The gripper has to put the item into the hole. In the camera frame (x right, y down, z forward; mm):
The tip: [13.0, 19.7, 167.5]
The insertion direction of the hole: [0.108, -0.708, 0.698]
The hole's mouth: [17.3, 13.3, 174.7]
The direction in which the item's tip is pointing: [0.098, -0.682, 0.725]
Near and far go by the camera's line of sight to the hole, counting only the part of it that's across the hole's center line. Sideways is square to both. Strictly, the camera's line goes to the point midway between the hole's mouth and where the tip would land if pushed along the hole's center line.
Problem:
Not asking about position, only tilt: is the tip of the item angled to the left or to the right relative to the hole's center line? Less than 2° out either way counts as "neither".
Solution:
neither
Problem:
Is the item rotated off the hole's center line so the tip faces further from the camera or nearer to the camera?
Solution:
Further
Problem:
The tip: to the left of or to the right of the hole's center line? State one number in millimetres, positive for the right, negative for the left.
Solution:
-3.2
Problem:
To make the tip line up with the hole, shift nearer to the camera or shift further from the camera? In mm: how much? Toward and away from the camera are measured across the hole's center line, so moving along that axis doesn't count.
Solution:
Further, 0.6 mm
